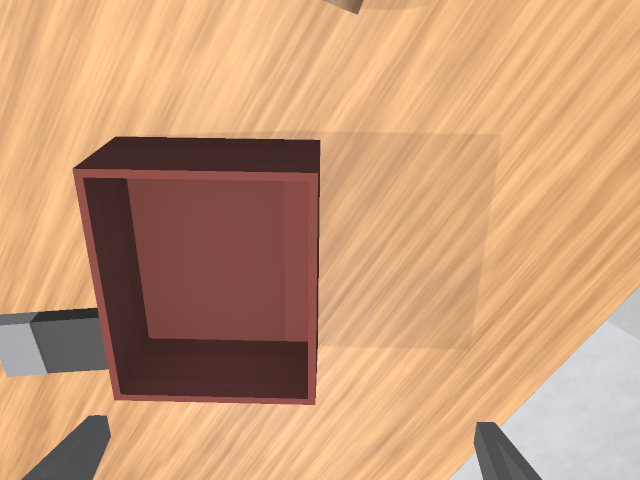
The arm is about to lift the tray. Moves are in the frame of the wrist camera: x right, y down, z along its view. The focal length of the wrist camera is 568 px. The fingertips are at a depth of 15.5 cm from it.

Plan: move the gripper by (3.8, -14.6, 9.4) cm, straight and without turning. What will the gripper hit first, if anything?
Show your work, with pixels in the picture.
Path of the gripper's tip: (291, 429) to (388, 23)
Height above the table: 17.4 cm to 2.7 cm
Nothing is in the way.
Answer: Nothing

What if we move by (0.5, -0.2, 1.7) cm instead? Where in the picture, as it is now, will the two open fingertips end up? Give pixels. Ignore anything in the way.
(145, 400) and (475, 406)

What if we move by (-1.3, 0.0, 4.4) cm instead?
(119, 384) and (404, 389)

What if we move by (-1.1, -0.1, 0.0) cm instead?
(70, 422) and (435, 429)

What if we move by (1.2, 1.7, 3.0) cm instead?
(181, 448) and (488, 454)
